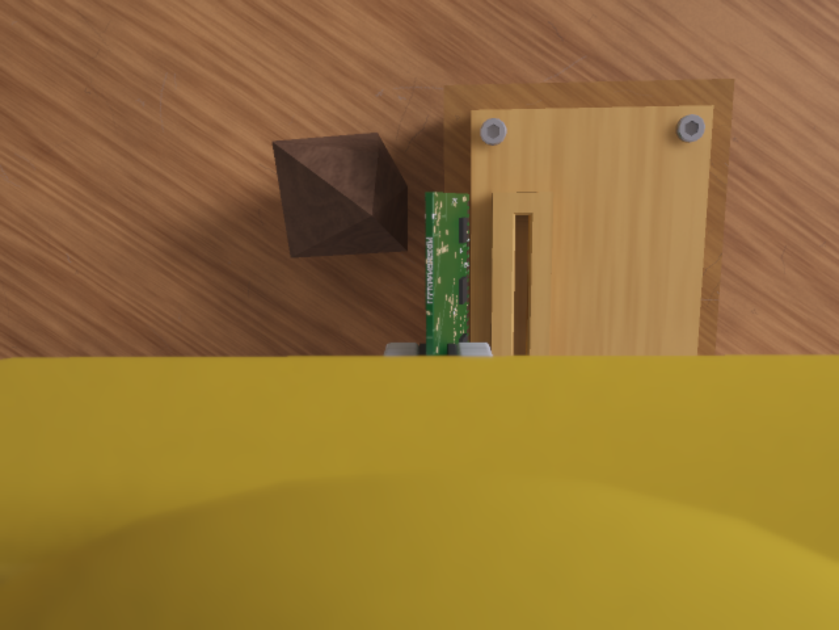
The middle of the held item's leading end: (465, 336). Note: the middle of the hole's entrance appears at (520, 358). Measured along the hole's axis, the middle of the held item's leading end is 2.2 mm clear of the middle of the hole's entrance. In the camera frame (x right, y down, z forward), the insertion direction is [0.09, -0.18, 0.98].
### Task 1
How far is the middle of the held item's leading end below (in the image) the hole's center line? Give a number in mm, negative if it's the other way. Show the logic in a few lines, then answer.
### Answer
Leading end at (465, 336), hole at (520, 358)
Gap along the axis ≈ 2.2 mm
Pushed straight in, it lands at (465, 334)
Its miss has a component of 23.3 px up in the image
Scale that way ≈ 3.73 px/mm
Offset = 23.3 / 3.73 = 6.2 mm
=> -6.2
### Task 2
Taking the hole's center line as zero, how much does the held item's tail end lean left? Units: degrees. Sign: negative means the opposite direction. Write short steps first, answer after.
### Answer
Leading end at (465, 336)
10 mm back along its center line: (459, 344)
If it were straight, that would be at (465, 344)
The difference has a component of 5.3 px left
At about 4.1 px/mm, that's 5.3 / 4.1 = 1.3 mm
Its tail end leans asin(1.3 / 10) = 7° that way, so its leading end points right
=> 7
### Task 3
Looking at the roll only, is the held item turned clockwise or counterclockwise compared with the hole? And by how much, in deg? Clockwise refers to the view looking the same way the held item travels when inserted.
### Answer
0°
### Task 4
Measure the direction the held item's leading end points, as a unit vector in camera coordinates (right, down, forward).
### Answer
[0.21, -0.17, 0.96]
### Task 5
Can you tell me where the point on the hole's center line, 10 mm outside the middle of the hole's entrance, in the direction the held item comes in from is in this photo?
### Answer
(522, 368)
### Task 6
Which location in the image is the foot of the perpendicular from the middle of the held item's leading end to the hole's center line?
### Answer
(520, 360)
